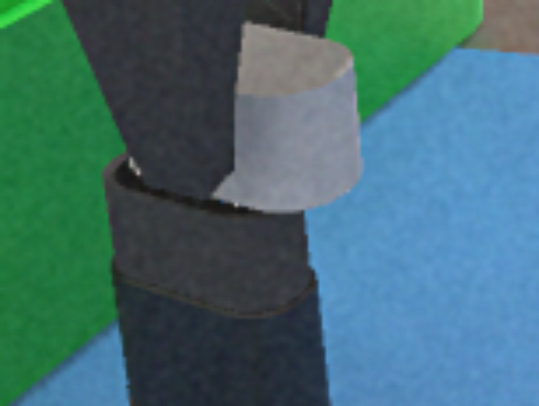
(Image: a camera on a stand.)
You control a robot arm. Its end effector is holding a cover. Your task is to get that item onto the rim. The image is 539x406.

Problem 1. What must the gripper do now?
Move the cover 6.8 mm left and 1.2 mm towards the camera. Then push it straight on.
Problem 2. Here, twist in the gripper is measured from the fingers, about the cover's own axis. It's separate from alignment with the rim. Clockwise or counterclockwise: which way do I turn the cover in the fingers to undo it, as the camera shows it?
counterclockwise
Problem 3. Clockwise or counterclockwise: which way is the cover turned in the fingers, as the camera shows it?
clockwise
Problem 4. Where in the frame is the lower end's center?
[243, 164]
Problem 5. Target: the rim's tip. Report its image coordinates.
[200, 179]
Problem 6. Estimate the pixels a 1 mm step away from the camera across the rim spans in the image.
3.2
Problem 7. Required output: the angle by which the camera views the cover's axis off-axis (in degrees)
62.6°
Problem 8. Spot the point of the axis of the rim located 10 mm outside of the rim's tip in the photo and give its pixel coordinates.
[192, 119]
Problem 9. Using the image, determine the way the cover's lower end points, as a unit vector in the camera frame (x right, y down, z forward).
[0.07, 0.95, 0.29]
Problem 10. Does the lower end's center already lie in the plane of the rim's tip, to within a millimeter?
yes
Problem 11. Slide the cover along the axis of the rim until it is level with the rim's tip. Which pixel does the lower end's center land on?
[244, 169]
